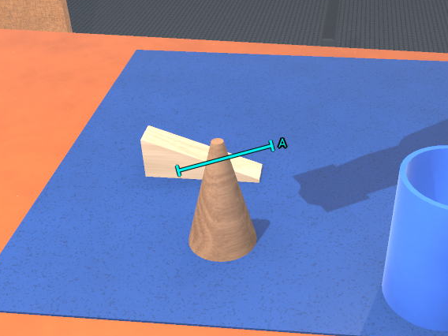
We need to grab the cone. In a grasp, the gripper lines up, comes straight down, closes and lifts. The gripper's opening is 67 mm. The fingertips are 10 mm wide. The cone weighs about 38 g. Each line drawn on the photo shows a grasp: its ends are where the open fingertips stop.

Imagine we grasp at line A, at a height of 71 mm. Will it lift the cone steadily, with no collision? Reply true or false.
true
